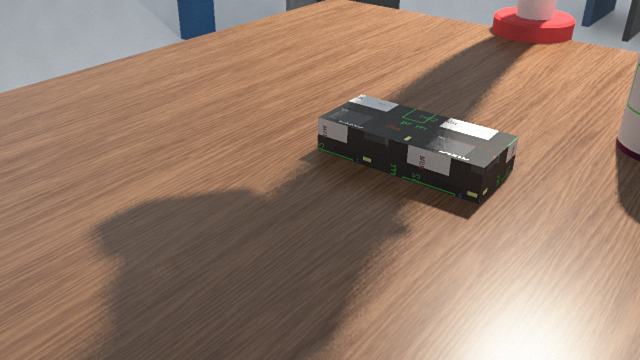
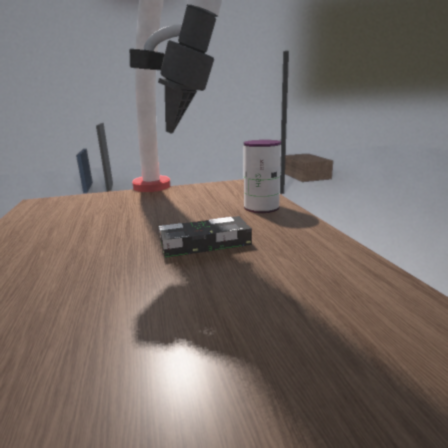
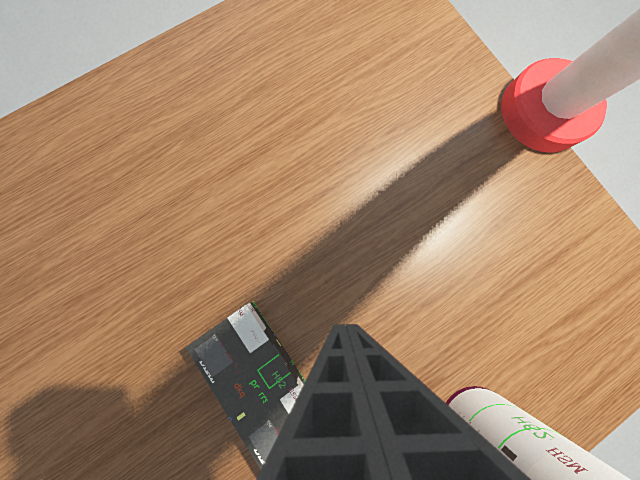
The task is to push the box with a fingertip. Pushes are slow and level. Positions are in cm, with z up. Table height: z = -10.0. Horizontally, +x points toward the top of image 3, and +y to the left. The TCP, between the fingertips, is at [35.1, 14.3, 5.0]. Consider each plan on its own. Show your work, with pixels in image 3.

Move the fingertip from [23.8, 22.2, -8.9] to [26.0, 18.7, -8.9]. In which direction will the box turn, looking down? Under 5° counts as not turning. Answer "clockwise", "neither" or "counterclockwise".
Center of mass: [262, 386]
Path: [224, 444] to [270, 413]
Looking along the push, its line passes 2.1 cm right of the center of mass.
Pushing on the right turns it counterclockwise.
Answer: counterclockwise

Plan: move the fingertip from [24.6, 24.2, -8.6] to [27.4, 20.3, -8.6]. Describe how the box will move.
Center of mass: [262, 386]
Path: [197, 436] to [249, 396]
The line of the push goes through the center of mass.
That leaves almost no lever to turn it.
Answer: It slides along with almost no turn.

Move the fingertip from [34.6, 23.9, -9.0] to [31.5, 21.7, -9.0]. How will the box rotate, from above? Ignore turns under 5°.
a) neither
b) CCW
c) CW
Center of mass: [262, 386]
Path: [211, 304] to [235, 341]
The line of the push goes through the center of mass.
That leaves almost no lever to turn it.
Answer: a
